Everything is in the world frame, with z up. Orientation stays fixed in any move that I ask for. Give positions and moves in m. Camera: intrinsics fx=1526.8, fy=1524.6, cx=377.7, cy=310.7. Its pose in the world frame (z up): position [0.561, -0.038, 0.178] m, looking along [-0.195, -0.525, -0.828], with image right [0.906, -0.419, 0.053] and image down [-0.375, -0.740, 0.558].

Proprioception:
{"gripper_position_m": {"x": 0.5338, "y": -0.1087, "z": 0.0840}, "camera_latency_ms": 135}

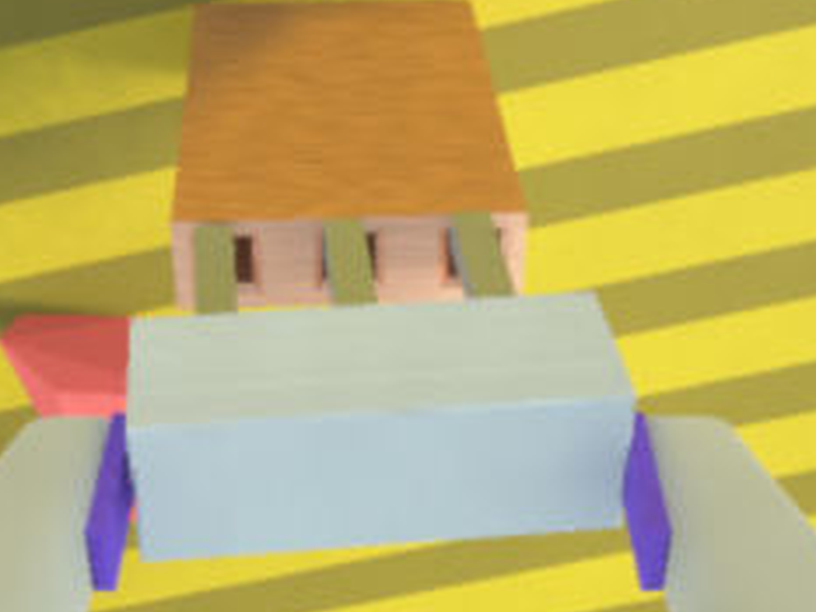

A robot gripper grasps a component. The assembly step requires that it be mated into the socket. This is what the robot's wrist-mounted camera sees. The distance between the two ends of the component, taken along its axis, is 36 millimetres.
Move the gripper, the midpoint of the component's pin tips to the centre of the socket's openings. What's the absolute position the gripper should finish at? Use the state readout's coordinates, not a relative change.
{"x": 0.5326, "y": -0.1130, "z": 0.0817}
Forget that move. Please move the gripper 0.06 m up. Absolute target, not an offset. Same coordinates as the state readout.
{"x": 0.5338, "y": -0.1087, "z": 0.1440}
